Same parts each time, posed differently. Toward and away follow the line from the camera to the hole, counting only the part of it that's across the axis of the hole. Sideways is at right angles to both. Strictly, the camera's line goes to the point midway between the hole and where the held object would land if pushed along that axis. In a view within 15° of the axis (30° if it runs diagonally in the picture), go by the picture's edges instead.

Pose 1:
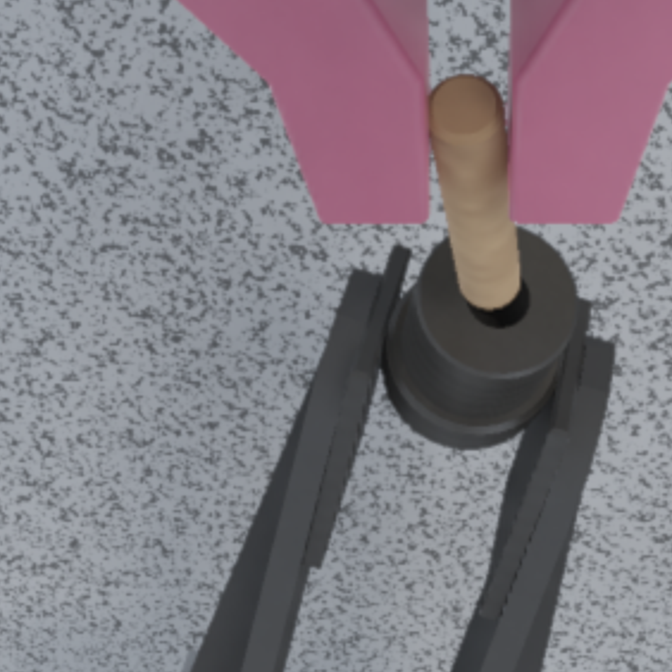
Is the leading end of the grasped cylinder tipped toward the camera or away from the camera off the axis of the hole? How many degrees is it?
away, 5 degrees

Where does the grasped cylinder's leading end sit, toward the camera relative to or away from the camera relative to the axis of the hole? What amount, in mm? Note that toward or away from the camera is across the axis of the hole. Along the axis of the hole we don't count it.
toward, 3 mm
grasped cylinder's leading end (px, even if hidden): (489, 281)
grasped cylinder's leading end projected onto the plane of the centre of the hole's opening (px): (472, 320)

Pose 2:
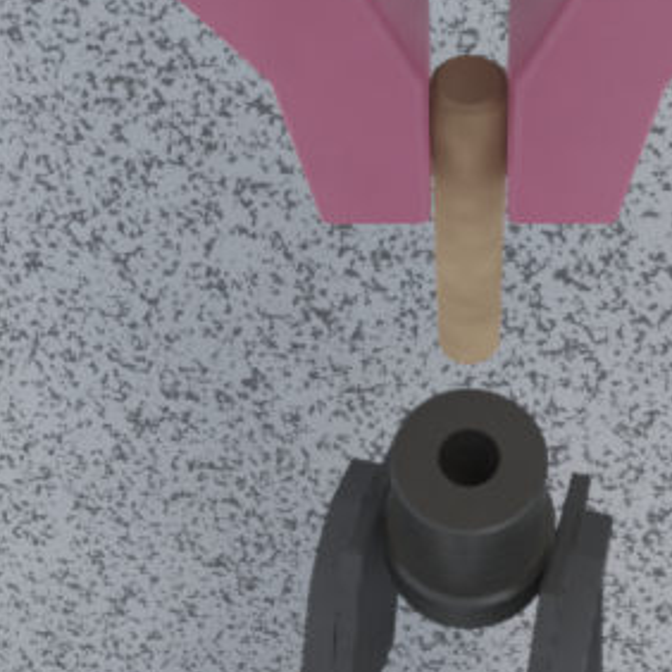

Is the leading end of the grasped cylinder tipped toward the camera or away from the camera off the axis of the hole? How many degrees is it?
0 degrees

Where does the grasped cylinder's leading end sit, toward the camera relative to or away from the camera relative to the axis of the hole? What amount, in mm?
0 mm
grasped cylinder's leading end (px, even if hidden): (469, 340)
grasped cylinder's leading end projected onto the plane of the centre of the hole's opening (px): (469, 457)

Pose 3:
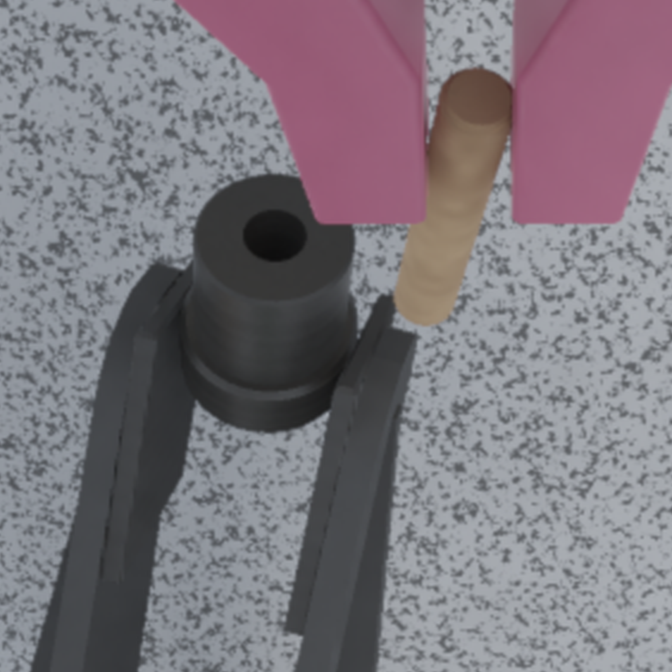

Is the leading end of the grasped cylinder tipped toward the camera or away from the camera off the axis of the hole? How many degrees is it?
away, 10 degrees

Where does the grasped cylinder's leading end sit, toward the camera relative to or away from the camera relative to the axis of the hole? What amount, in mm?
toward, 13 mm
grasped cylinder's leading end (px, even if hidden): (424, 299)
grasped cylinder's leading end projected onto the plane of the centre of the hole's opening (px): (411, 362)

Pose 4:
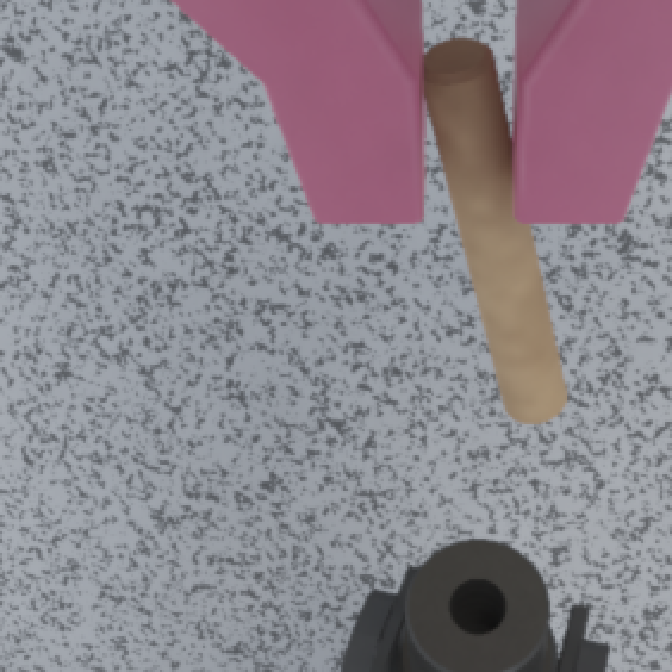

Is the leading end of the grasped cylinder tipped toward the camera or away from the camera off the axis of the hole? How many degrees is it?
toward, 14 degrees
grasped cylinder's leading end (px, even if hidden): (536, 403)
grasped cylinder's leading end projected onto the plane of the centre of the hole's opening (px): (520, 607)

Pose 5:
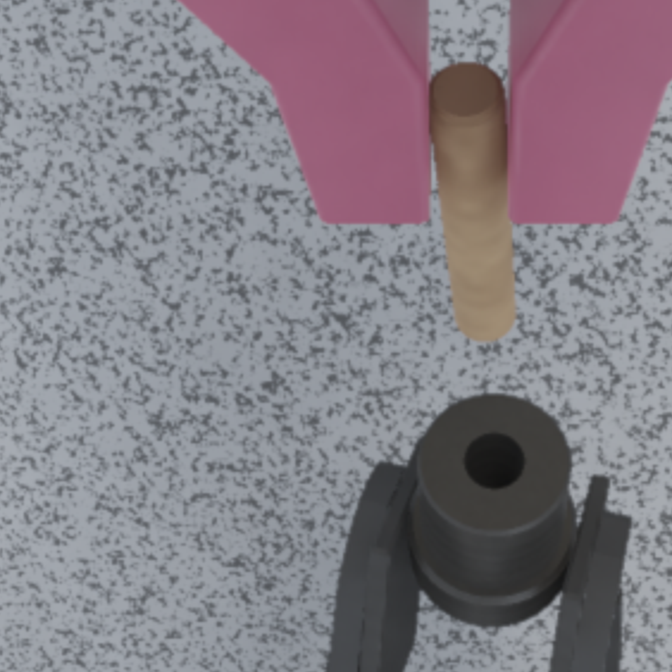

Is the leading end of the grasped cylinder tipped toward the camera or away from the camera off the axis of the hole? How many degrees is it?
away, 5 degrees

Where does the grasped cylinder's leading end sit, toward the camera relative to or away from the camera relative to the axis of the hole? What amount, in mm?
away, 1 mm
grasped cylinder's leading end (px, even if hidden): (485, 316)
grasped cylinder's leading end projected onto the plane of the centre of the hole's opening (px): (482, 455)

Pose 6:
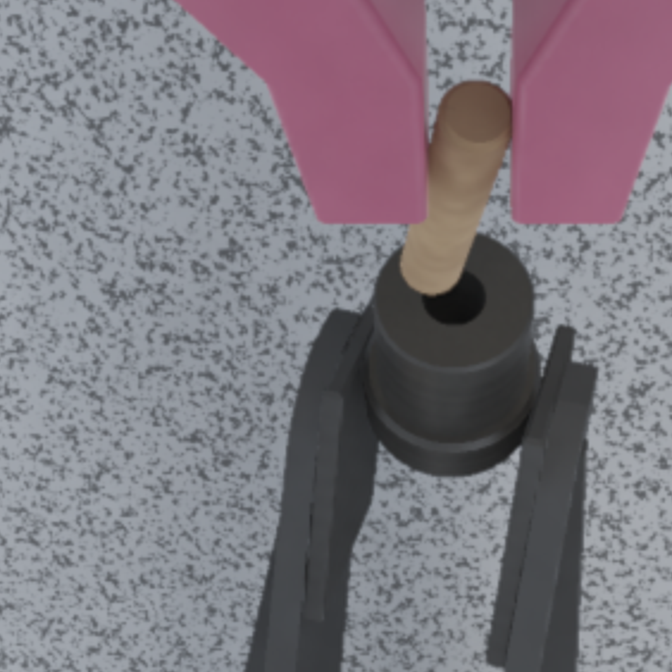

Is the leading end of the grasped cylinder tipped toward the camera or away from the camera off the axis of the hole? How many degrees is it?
away, 13 degrees

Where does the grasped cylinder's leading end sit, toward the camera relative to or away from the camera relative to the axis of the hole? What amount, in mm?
toward, 4 mm
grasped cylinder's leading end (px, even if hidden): (430, 266)
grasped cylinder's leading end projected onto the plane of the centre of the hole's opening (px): (430, 330)

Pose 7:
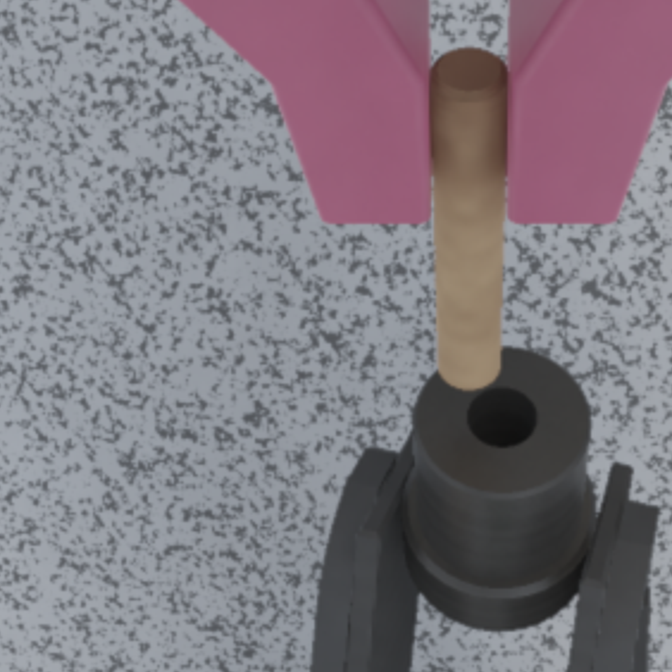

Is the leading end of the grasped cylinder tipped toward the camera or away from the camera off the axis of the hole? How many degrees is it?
0 degrees

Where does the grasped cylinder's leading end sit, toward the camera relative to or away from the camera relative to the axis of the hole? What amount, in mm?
away, 1 mm
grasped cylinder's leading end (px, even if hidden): (469, 366)
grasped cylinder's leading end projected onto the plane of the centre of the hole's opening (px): (469, 408)

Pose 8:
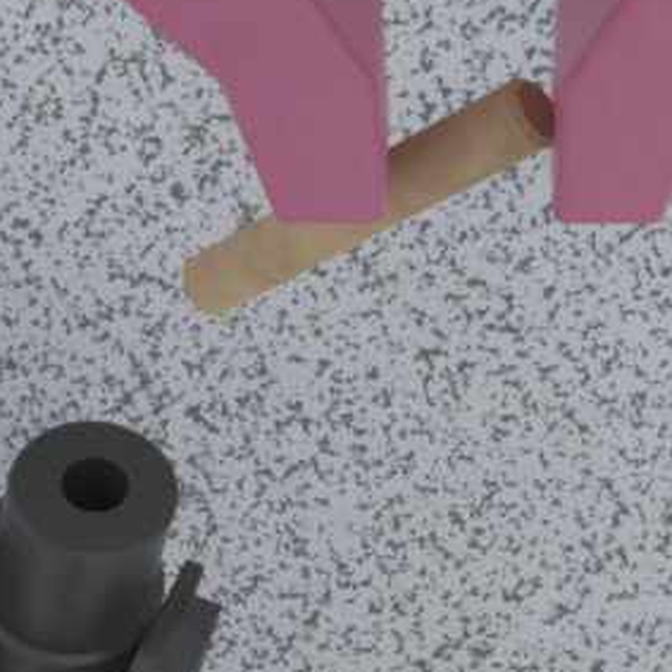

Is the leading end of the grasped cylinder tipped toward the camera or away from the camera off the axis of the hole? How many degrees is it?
away, 10 degrees

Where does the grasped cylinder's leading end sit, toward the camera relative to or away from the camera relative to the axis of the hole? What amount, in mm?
toward, 1 mm
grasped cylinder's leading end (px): (203, 287)
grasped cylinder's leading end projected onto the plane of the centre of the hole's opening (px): (141, 501)
